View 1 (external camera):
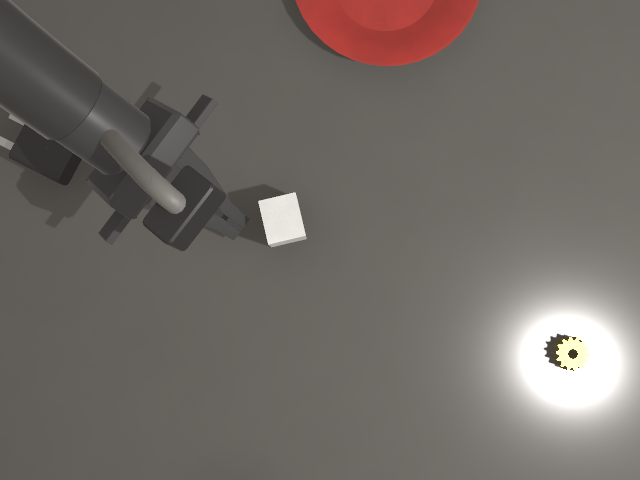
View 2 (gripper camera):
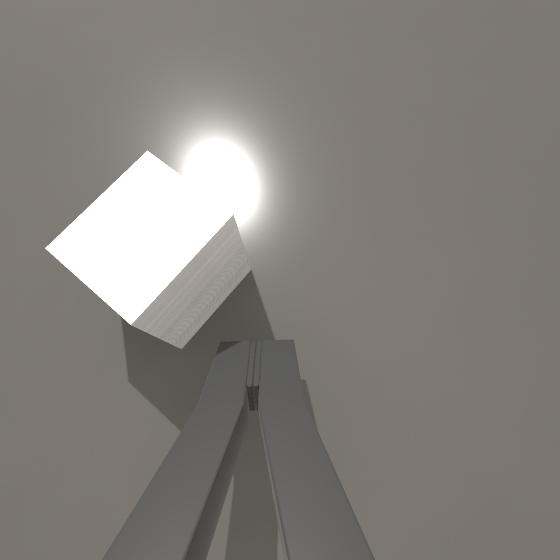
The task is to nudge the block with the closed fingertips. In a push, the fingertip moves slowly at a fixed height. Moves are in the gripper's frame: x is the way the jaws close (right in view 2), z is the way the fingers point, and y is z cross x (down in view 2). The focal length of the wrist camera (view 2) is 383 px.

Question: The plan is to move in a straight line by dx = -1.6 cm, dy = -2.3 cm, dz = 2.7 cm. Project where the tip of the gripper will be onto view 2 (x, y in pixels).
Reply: (207, 238)

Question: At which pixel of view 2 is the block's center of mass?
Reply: (166, 260)

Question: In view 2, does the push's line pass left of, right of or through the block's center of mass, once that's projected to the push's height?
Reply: Right of it

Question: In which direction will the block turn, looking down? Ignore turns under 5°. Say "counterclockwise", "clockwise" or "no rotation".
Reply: counterclockwise

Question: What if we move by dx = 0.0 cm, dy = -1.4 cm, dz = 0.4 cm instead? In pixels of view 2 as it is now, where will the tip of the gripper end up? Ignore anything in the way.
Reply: (254, 303)
